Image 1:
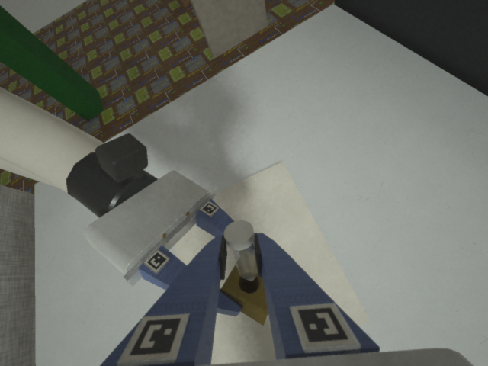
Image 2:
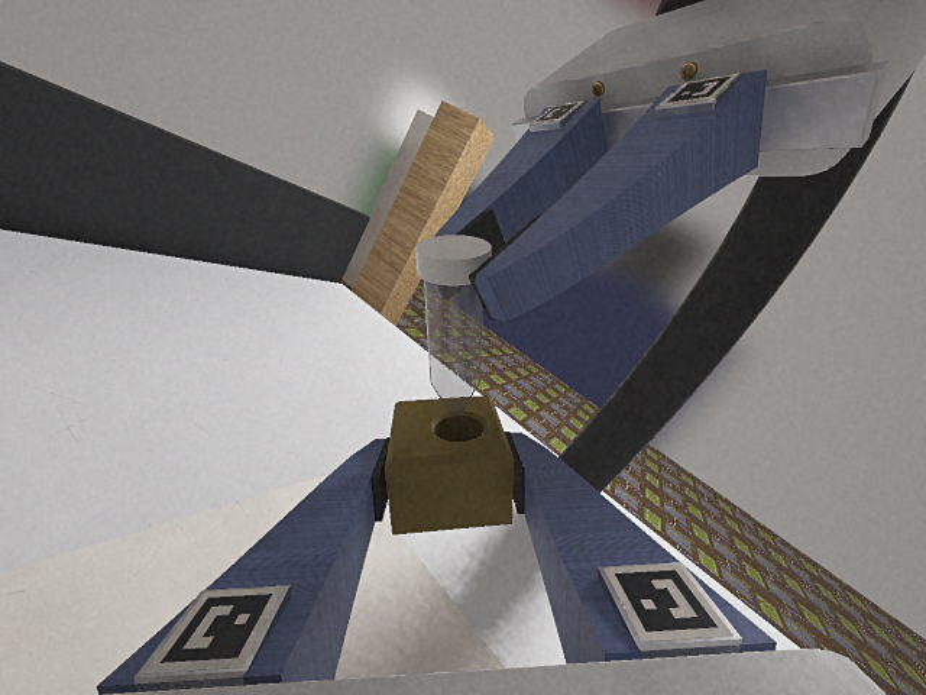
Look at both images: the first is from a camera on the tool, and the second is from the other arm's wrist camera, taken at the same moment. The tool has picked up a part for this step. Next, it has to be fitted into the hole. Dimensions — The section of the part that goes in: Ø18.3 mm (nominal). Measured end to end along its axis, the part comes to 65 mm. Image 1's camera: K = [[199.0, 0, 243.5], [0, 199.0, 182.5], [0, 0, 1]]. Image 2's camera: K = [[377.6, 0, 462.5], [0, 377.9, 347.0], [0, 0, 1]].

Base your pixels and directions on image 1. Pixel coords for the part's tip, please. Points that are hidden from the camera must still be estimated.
(251, 278)
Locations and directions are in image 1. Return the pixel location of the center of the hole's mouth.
(249, 281)
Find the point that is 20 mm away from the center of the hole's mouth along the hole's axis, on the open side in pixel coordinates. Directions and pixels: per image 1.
(250, 271)
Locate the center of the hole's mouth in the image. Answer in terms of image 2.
(459, 425)
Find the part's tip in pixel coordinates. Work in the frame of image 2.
(455, 412)
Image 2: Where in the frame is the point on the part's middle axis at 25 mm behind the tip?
(455, 359)
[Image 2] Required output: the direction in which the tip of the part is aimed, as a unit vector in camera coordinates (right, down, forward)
[0.00, 0.84, 0.55]
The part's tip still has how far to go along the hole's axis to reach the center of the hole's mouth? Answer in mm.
4.8 mm
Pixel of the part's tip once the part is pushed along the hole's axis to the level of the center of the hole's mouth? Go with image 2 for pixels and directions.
(456, 423)
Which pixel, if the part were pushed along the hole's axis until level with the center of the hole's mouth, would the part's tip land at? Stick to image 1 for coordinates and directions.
(251, 281)
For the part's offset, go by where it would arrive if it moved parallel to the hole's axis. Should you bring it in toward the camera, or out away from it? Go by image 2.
In toward the camera
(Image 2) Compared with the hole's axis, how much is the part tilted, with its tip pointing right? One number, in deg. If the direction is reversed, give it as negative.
-1
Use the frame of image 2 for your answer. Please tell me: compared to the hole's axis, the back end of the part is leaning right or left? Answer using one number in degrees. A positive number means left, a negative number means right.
-1
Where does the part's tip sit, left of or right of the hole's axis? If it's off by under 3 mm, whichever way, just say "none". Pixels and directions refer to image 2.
none
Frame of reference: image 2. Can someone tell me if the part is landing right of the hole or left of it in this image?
It's landing left of it.
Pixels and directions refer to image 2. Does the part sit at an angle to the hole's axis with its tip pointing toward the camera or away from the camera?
away
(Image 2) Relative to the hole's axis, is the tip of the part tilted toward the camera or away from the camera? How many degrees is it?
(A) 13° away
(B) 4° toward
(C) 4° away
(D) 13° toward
A
